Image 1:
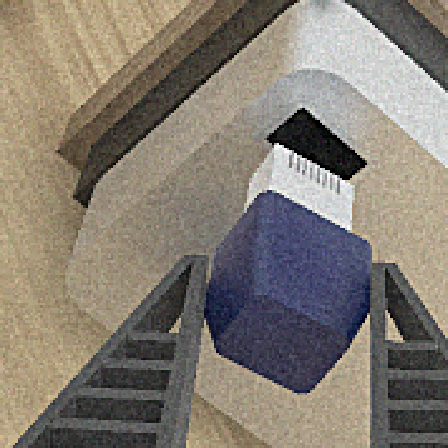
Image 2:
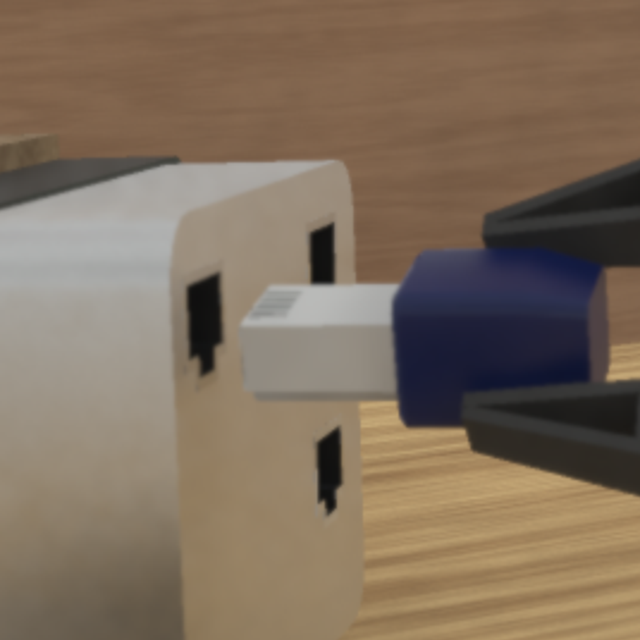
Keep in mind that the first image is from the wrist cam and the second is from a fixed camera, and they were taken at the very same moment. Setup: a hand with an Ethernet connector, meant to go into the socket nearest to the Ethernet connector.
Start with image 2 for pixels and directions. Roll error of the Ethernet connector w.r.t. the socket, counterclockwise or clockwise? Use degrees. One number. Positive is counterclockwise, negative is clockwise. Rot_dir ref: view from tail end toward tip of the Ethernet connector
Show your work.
Across its tip, its midline runs from (251, 294) to (259, 380)
Matched to the socket, that would run from (254, 292) to (257, 383)
So it's rolled about 12° counterclockwise
Final answer: 12
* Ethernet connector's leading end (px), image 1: (302, 181)
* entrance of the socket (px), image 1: (317, 150)
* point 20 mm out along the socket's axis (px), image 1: (307, 241)
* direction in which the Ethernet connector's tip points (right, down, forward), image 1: [0.01, -0.48, 0.88]
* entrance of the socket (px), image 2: (204, 315)
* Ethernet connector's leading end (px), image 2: (255, 337)
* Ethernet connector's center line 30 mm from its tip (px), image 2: (570, 337)
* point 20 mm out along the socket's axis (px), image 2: (409, 314)
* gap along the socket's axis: 5.0 mm
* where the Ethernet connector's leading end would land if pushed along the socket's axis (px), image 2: (205, 337)
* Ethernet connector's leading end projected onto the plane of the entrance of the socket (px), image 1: (304, 159)
